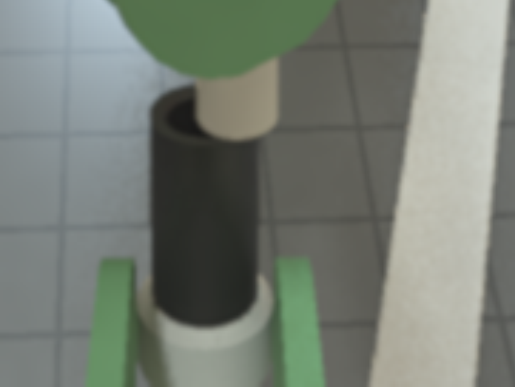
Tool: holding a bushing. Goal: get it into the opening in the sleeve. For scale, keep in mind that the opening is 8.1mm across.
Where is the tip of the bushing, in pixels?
(237, 114)

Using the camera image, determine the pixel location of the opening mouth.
(204, 112)

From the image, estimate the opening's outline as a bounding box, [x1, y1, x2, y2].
[166, 92, 242, 134]

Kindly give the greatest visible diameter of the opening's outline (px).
76 px

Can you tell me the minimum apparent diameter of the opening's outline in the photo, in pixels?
42 px

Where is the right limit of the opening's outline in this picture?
(243, 112)

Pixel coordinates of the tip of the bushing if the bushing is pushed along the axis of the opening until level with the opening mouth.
(237, 161)

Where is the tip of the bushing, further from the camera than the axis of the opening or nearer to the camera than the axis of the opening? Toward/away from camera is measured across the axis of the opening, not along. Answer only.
nearer

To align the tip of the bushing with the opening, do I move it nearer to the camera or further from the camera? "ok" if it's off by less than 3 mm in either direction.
further

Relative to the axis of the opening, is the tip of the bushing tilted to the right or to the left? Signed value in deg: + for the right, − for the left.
1

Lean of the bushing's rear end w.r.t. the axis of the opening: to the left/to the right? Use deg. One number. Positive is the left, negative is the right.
1

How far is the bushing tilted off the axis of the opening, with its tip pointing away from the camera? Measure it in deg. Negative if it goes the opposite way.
2
